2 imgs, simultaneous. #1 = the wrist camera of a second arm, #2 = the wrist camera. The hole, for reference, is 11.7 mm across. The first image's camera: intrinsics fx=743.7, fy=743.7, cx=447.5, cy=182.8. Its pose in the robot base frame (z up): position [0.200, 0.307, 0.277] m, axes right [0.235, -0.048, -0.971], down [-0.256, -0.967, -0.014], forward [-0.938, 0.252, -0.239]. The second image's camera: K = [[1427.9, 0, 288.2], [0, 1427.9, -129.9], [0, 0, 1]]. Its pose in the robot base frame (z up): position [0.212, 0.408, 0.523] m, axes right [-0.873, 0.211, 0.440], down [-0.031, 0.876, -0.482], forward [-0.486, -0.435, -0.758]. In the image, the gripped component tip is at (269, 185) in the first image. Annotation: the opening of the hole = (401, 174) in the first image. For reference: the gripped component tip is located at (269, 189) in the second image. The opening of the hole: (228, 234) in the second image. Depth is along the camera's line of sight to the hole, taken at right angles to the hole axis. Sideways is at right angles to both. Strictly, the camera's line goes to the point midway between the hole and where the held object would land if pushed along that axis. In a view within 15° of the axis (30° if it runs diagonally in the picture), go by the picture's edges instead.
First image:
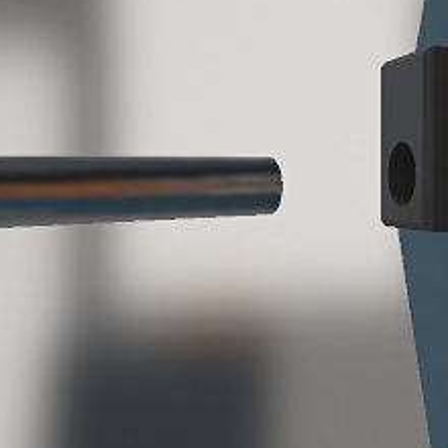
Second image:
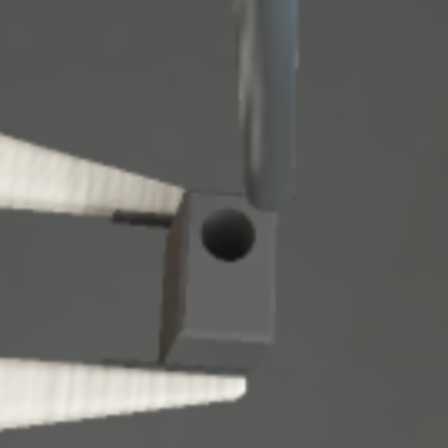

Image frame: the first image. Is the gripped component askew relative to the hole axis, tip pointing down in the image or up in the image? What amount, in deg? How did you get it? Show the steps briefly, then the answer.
Tip at (269, 185)
30 mm back along its center line: (74, 190)
If it were straight, that would be at (68, 185)
The difference has a component of 3.8 px down in the image
At about 6.88 px/mm, that's 3.8 / 6.88 = 0.6 mm
Its rear end leans asin(0.6 / 30) = 1° that way, so its tip points up in the image
Answer: Up, 1°

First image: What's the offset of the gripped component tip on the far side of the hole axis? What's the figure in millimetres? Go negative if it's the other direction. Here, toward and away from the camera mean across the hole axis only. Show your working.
The first image: tip at (269, 185), hole at (401, 174)
The second image: tip at (269, 189), hole at (228, 234)
Let g be the gap along the axis, d the offset away from the first image's camera, and s the offset downward in the first image
s ≈ 2.0 mm
In the first image it looks 22.2 mm out along the axis: 0.91 g + 0.42 d = 22.2
In the second image it looks 3.4 mm across the axis (right is positive): 0.92 d - 0.39 s = 3.4
Solving: g = 22.3 mm, d = 4.5 mm
Answer: 4.5

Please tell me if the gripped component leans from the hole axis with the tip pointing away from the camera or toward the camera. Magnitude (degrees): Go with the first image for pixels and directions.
Away, 11°

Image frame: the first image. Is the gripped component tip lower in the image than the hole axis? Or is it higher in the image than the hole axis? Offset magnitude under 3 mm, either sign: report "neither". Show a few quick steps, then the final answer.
Tip at (269, 185), hole at (401, 174)
Gap along the axis ≈ 22.4 mm
Pushed straight in, it lands at (390, 185)
Its miss has a component of 11.0 px down in the image
Scale that way ≈ 5.57 px/mm
Offset = 11.0 / 5.57 = 2.0 mm
Answer: neither
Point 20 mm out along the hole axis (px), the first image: (290, 173)
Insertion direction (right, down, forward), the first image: [0.88, 0.00, 0.48]
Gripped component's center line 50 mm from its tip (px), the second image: (267, 74)
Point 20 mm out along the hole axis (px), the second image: (244, 200)
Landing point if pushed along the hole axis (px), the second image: (249, 227)
